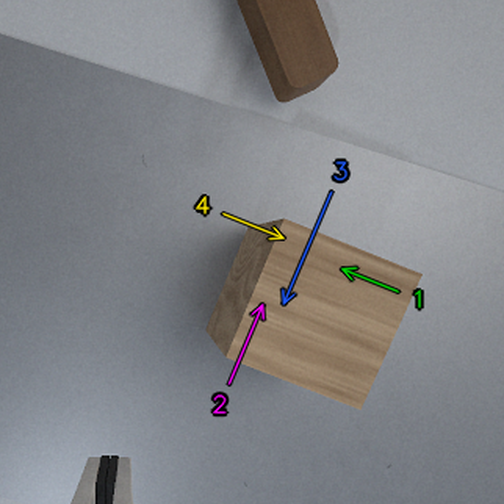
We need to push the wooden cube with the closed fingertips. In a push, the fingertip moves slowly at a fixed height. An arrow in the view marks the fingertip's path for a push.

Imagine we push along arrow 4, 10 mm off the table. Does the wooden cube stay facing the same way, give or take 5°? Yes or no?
No
